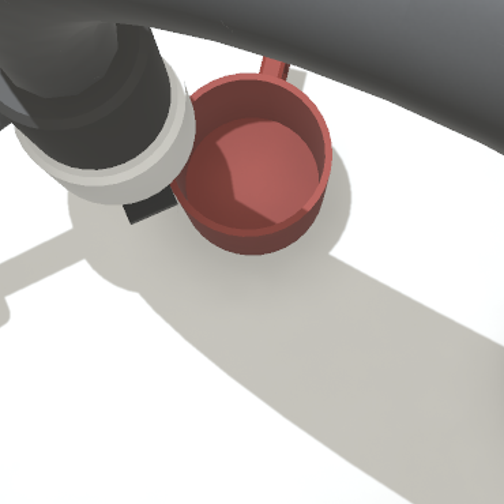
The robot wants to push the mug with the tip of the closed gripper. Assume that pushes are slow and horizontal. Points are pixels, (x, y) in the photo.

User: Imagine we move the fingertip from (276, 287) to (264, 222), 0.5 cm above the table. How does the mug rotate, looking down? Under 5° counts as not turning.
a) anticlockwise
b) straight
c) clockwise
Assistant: b
